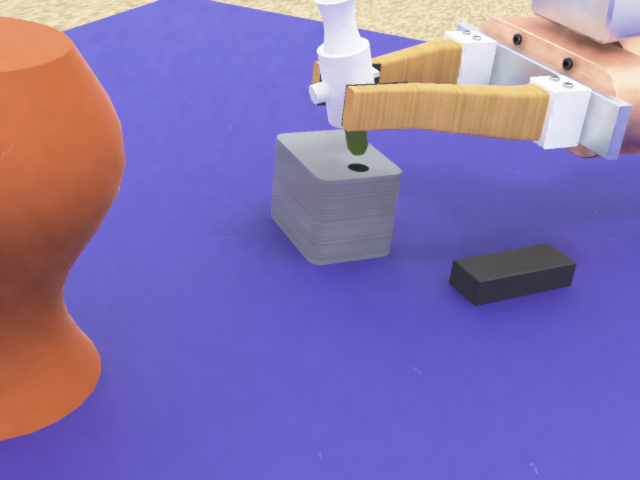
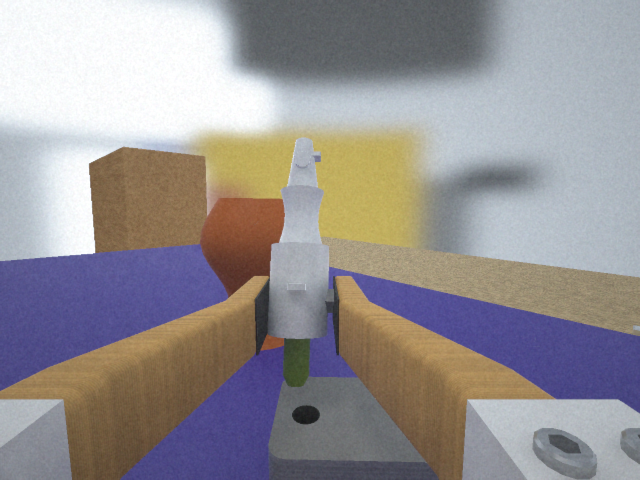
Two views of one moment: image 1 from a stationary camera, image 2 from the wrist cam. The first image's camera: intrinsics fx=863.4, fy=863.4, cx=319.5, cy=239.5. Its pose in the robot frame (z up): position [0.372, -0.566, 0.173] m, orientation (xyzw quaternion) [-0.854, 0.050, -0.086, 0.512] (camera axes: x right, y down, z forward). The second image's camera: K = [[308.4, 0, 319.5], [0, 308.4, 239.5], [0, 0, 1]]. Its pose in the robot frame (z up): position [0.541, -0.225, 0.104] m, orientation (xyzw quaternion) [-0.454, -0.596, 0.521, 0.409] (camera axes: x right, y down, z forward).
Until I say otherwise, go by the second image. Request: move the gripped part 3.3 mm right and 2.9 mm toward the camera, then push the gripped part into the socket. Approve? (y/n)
No. Swing the gripped part's back end 15.5 degrees toward the camera, pivoting on its lower end. Then make that move, and push it straight in.
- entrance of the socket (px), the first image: (358, 167)
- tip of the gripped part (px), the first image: (358, 152)
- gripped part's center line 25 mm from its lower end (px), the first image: (350, 94)
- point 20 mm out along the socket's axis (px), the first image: (364, 121)
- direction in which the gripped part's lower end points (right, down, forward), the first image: [0.16, 0.82, 0.55]
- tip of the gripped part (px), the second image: (295, 384)
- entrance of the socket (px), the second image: (306, 414)
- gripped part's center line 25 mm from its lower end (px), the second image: (298, 304)
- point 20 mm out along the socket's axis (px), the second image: (306, 353)
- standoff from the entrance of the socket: 8.3 mm
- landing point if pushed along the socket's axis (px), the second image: (295, 408)
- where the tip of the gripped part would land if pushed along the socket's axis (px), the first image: (356, 171)
